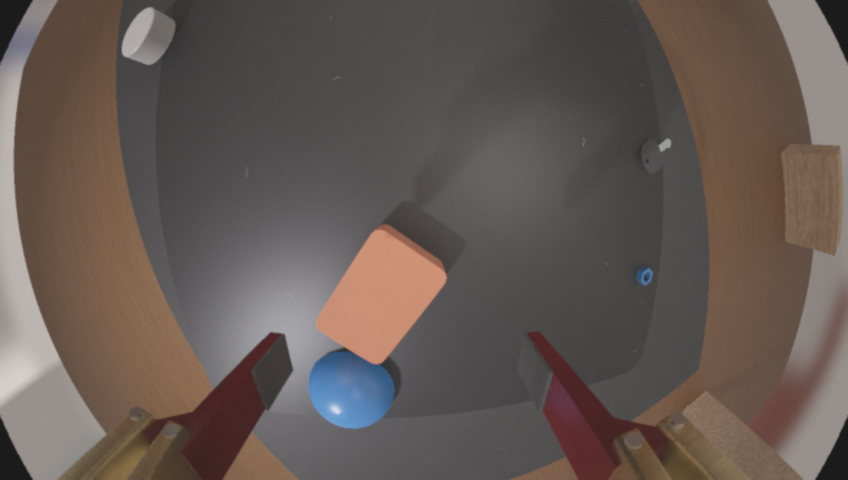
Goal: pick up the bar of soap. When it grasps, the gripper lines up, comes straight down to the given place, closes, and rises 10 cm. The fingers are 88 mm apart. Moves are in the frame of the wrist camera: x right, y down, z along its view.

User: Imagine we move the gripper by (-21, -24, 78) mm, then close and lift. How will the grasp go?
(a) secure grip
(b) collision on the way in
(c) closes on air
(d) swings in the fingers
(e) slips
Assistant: a

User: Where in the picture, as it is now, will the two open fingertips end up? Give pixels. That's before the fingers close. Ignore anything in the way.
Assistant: (311, 269) and (449, 268)
